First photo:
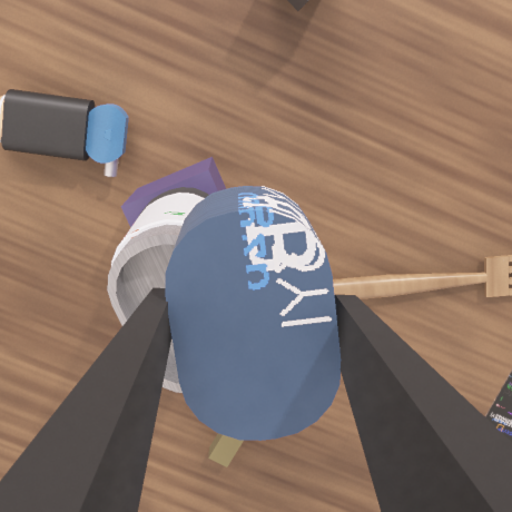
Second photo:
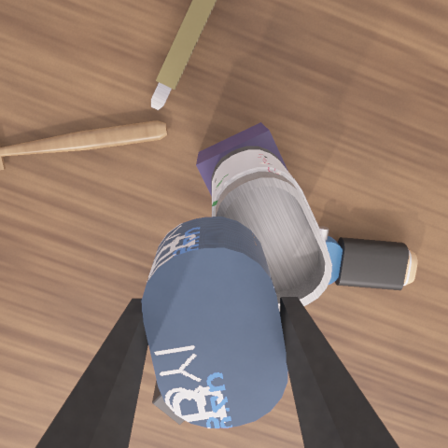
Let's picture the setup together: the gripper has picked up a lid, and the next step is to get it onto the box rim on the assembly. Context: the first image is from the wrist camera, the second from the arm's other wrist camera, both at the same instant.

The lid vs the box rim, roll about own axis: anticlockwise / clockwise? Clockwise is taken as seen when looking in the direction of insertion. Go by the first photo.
clockwise

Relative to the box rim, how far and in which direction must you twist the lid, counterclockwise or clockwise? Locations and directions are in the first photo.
Twist it 15.7° counterclockwise.

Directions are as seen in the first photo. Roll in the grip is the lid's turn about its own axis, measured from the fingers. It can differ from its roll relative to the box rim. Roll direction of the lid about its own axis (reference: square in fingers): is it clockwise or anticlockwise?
anticlockwise

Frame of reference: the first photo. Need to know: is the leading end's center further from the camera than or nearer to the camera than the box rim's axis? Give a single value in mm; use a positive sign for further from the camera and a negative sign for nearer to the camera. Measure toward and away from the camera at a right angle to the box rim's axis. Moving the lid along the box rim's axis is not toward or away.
-14.2

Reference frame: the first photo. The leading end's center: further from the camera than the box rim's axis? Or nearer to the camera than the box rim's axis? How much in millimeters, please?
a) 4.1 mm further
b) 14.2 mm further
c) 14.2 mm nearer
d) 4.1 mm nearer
c
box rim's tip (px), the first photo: (177, 315)
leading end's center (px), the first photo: (250, 284)
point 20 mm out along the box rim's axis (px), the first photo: (168, 350)
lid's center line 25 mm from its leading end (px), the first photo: (254, 326)
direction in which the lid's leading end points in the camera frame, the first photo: [0.00, -0.17, 0.98]
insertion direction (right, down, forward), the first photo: [0.00, -0.17, 0.98]
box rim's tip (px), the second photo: (274, 246)
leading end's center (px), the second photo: (215, 294)
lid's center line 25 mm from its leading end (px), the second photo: (216, 338)
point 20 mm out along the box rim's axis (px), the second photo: (283, 272)
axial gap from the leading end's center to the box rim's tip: 7.7 mm
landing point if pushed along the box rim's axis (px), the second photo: (215, 284)
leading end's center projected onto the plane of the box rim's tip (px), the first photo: (249, 273)
